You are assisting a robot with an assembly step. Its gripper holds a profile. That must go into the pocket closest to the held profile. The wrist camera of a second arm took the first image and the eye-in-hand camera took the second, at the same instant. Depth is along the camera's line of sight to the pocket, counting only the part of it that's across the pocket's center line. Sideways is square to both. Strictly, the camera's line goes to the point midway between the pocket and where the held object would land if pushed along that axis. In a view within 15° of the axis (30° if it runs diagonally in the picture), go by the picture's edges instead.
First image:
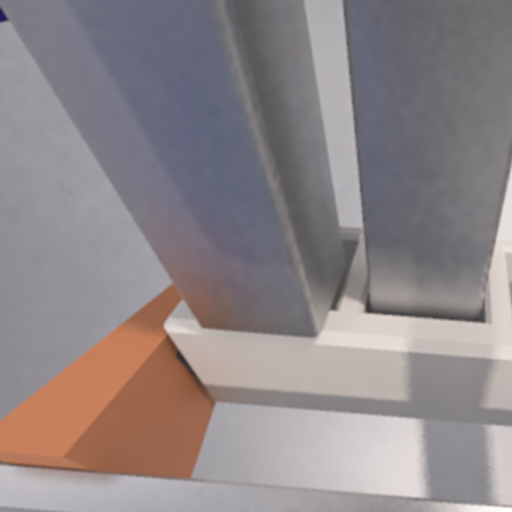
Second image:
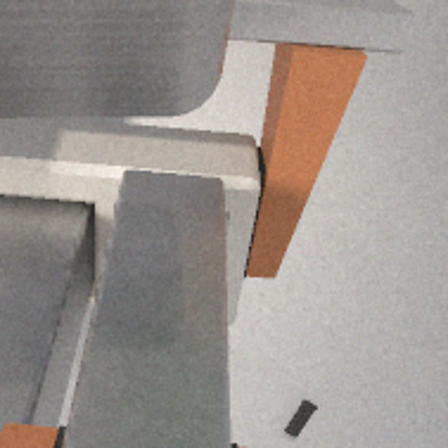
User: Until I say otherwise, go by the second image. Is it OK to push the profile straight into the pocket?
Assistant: Not yet. Move the profile 8.6 mm farther from the camera. Then push it straight in.
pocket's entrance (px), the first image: (292, 264)
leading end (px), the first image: (279, 291)
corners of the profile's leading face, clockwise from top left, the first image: (246, 252), (347, 260), (319, 338), (195, 327)
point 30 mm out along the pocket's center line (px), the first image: (245, 88)
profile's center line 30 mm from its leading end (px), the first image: (213, 105)
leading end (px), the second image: (168, 224)
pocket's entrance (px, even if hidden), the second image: (167, 261)
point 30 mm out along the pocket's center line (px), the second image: (158, 345)
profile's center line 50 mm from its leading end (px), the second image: (154, 373)
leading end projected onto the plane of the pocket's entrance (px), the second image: (168, 222)
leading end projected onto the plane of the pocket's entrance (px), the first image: (279, 293)
